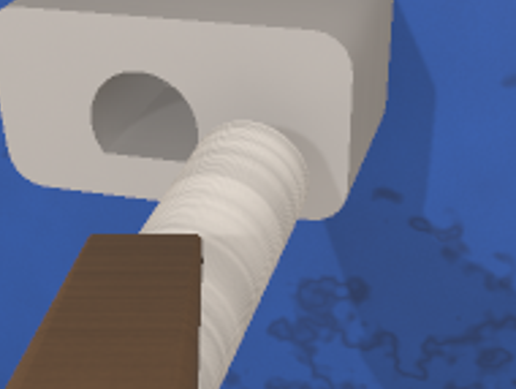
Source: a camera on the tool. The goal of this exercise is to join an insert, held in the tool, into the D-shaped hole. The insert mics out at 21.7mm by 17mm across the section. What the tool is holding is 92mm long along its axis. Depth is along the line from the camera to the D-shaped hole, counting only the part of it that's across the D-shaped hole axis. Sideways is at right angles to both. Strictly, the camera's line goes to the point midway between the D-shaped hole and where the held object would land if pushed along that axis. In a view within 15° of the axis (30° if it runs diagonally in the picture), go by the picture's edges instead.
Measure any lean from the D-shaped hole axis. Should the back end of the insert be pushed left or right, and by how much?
Left, 2°
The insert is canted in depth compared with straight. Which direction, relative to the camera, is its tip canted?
Toward the camera
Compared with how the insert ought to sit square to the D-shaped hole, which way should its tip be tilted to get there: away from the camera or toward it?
Away from the camera
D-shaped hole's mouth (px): (143, 127)
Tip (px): (250, 176)
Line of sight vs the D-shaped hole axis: 33°
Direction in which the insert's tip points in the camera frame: [0.28, -0.63, 0.72]
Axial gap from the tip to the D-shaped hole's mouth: 8.7 mm
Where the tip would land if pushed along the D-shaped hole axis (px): (263, 155)
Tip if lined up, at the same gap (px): (126, 147)
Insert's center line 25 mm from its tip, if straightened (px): (206, 246)
